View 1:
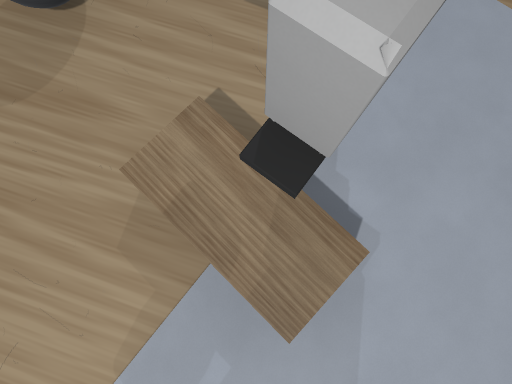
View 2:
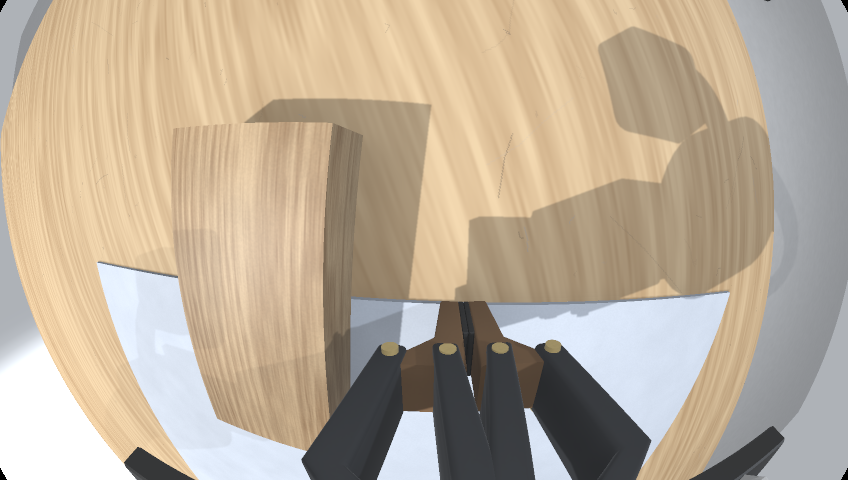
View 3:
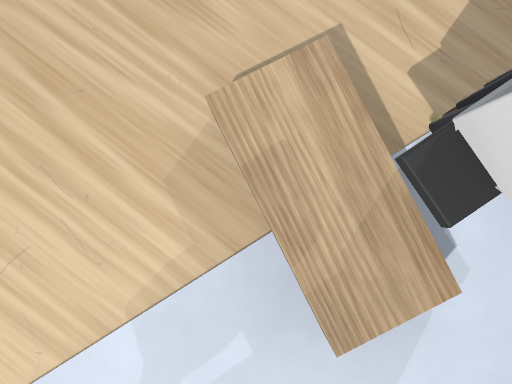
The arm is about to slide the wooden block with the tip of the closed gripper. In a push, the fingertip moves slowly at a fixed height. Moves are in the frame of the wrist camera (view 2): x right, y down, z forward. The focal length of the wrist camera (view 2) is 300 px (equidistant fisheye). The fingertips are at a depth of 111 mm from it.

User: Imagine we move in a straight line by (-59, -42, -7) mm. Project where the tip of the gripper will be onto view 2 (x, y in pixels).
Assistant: (303, 211)

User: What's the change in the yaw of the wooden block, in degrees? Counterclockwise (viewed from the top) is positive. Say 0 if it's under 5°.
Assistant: 28
